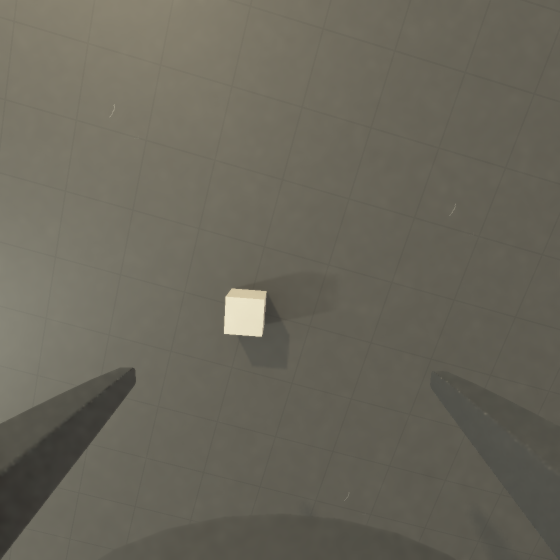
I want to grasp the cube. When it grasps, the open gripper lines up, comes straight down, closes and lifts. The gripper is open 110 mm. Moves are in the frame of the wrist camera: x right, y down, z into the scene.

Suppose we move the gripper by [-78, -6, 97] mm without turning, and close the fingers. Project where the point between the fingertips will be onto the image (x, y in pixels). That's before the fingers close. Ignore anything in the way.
[165, 324]

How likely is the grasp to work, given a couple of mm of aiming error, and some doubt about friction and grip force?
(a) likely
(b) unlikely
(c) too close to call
b

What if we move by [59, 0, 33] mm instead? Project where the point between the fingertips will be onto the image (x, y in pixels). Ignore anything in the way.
[405, 356]

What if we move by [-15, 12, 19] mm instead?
[247, 391]
